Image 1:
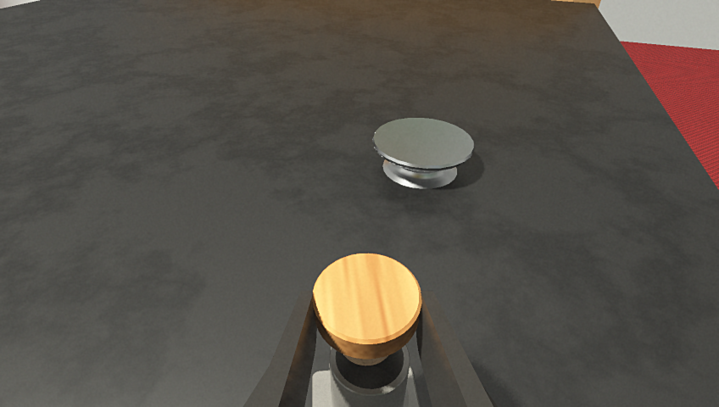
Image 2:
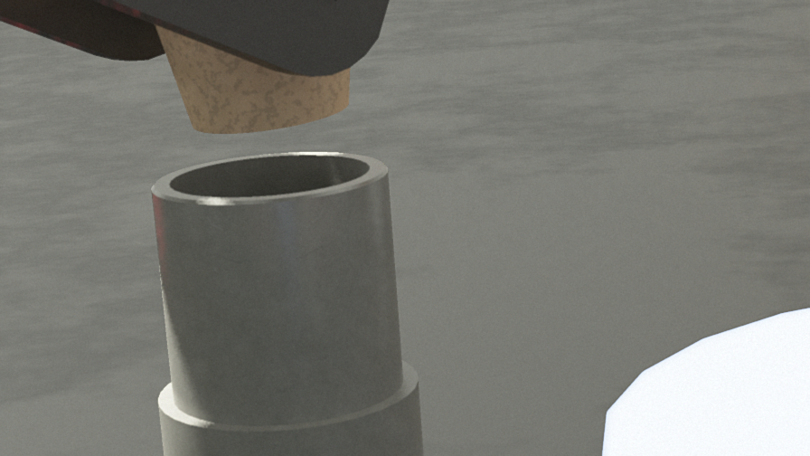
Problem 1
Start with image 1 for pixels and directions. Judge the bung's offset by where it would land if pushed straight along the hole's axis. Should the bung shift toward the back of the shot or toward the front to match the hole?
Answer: Toward the front
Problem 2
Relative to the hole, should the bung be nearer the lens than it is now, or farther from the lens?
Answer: Nearer
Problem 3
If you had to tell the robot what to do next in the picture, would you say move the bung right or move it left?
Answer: I'd say move it right.
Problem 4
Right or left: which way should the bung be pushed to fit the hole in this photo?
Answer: It should be pushed to the right.
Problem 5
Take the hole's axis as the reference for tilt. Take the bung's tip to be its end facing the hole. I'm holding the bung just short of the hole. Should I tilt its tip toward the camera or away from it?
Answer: Toward the camera.
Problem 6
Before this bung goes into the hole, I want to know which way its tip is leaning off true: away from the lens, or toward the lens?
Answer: Away from the lens
